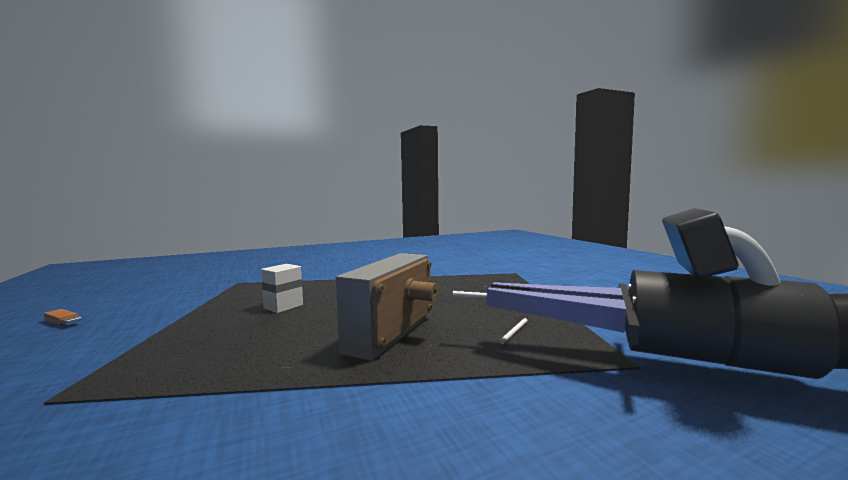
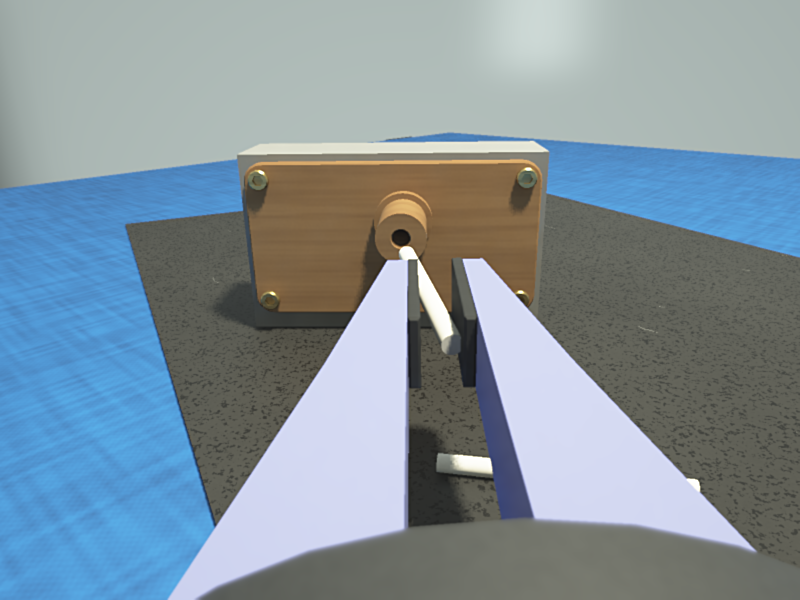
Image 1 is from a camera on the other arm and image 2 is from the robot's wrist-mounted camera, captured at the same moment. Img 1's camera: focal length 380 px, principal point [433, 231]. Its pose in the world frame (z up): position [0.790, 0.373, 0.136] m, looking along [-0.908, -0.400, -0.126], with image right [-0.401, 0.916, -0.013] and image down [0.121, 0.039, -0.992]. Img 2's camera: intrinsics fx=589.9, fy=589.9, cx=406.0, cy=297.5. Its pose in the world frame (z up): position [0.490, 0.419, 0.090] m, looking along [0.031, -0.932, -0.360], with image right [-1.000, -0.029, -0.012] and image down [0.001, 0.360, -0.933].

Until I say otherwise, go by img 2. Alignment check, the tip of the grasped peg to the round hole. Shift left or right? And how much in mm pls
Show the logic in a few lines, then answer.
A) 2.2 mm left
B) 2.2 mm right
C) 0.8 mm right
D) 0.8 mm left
Tip at [406, 254], round hole at [400, 238]
Gap along the axis ≈ 16.0 mm
Pushed straight in, it lands at [407, 239]
Its miss has a component of 7.1 px right
Scale that way ≈ 3.27 px/mm
Offset = 7.1 / 3.27 = 2.2 mm
=> A
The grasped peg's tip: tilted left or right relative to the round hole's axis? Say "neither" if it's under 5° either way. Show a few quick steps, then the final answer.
Tip at [406, 254]
50 mm back along its center line: [443, 327]
If it were straight, that would be at [399, 326]
The difference has a component of 44.2 px right
At about 4.94 px/mm, that's 44.2 / 4.94 = 8.9 mm
Its rear end leans asin(8.9 / 50) = 10° that way, so its tip points left
=> Left
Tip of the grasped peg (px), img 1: [453, 293]
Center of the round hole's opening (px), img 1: [435, 292]
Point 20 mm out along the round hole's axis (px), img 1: [456, 294]
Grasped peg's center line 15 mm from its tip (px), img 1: [470, 294]
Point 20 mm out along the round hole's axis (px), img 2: [398, 258]
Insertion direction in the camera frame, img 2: [0.03, -0.36, 0.93]
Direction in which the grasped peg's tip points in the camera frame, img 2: [-0.15, -0.36, 0.92]
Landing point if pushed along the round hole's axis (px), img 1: [435, 291]
